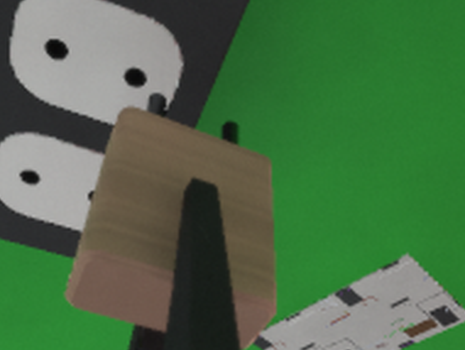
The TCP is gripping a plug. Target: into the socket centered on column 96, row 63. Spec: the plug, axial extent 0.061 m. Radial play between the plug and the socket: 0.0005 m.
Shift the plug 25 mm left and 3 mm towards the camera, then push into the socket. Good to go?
Yes. It's already straight, so go ahead.
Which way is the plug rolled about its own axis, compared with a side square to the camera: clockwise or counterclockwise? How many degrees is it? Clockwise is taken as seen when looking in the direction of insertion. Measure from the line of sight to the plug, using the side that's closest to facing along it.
15 degrees clockwise
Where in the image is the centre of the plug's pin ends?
[194, 113]
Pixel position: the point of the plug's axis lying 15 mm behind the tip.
[190, 150]
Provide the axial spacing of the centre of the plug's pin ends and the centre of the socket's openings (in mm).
5
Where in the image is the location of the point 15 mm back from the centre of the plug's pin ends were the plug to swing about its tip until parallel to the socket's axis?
[190, 150]
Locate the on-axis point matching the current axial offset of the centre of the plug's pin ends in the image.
[92, 75]
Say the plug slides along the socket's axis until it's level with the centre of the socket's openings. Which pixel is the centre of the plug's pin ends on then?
[196, 102]
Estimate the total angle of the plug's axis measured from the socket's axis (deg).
0
